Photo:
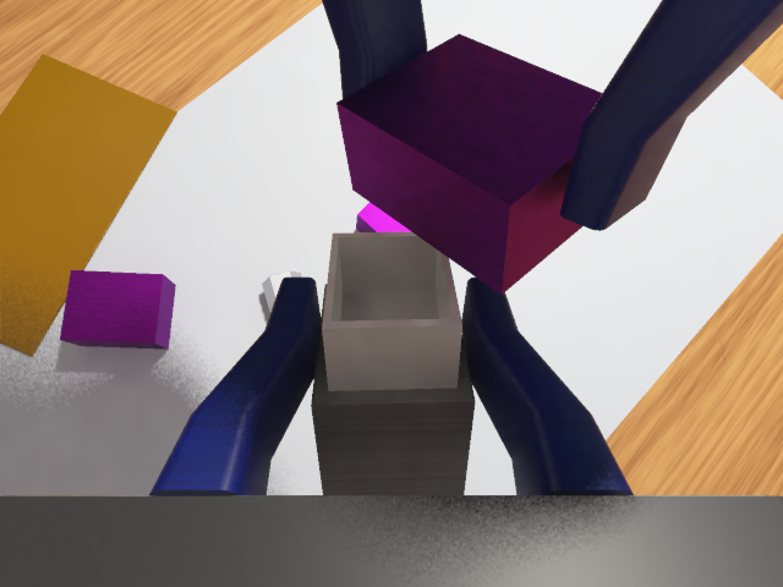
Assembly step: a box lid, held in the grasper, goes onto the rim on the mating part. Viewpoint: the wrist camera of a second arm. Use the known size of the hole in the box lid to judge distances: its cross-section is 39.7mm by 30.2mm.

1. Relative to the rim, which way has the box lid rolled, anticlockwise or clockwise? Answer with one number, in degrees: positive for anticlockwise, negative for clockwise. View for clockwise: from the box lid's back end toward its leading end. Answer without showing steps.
+40

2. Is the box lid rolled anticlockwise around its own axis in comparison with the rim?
Yes

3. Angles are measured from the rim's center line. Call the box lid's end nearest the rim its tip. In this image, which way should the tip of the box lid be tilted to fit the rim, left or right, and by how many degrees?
Left, 4 degrees

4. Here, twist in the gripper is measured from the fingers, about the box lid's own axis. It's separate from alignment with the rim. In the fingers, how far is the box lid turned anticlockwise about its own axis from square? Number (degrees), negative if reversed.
-5

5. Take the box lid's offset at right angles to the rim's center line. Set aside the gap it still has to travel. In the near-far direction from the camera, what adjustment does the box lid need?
Move it nearer the camera.

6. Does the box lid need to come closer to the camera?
Yes.

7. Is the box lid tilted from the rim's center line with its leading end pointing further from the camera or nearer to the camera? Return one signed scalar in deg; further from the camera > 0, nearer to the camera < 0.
+15

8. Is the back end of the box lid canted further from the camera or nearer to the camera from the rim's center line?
Nearer

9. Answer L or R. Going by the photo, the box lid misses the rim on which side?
R

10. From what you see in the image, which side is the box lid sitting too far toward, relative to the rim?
The right

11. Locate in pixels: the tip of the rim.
(390, 273)

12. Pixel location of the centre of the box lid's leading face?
(477, 196)

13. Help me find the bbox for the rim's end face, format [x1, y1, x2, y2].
[321, 231, 462, 328]

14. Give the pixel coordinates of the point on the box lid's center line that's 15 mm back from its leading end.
(479, 139)

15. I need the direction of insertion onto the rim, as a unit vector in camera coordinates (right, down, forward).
[0.01, 0.80, 0.60]

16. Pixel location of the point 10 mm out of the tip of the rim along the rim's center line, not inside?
(389, 237)

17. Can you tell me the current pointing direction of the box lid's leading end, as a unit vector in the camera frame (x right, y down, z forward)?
[0.09, 0.63, 0.77]

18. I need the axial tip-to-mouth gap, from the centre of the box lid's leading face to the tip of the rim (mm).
18

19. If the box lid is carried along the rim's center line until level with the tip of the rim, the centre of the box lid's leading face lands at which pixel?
(470, 265)

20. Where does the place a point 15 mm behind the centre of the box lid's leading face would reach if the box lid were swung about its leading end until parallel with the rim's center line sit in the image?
(483, 130)
